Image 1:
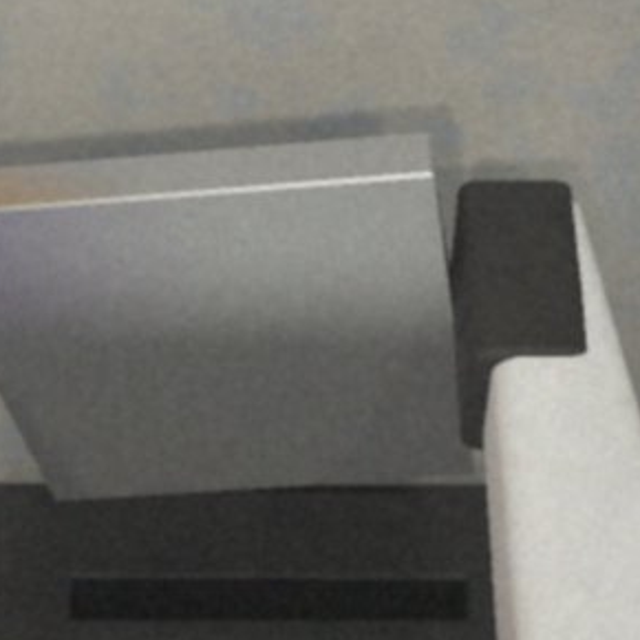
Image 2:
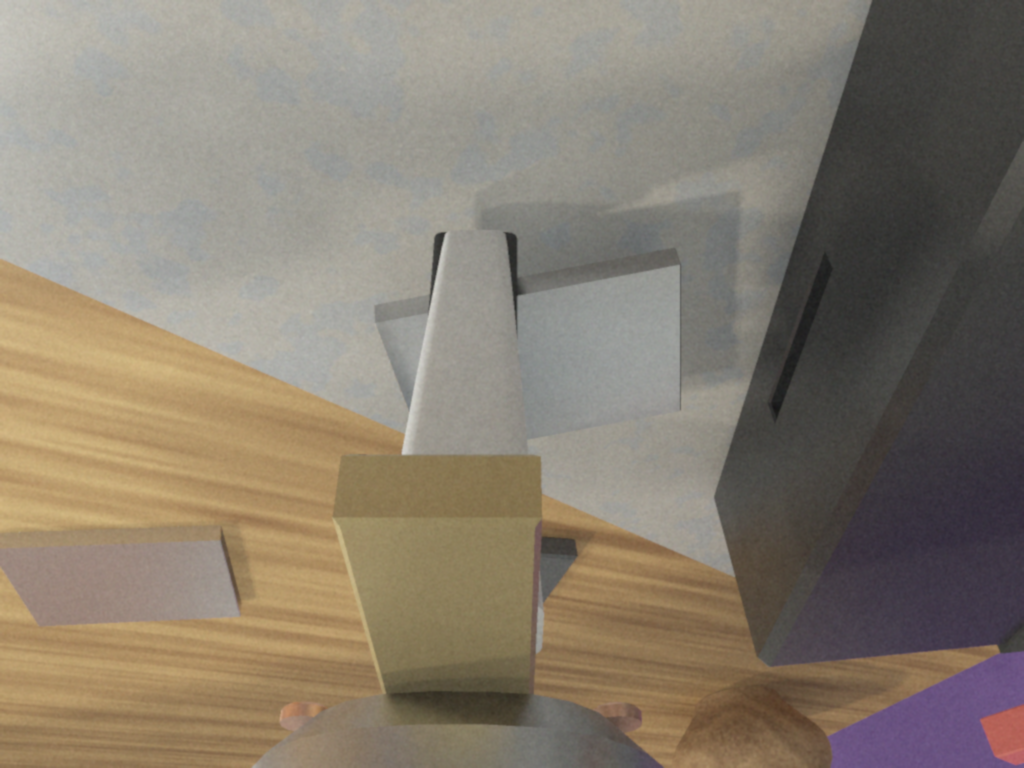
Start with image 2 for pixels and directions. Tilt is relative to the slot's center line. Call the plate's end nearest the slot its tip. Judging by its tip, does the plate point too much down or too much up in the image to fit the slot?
up
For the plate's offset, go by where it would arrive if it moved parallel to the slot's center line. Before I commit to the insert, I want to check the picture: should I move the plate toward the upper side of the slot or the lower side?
Move it toward the lower side in the picture.
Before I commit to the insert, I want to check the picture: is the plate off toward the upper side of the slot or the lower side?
It's off toward the upper side in the picture.
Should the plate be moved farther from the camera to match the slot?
No
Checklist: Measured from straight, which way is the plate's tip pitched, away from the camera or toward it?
The tip is pitched 5° toward the camera.
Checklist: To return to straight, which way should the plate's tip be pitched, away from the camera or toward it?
The tip should be pitched 5° away from the camera.
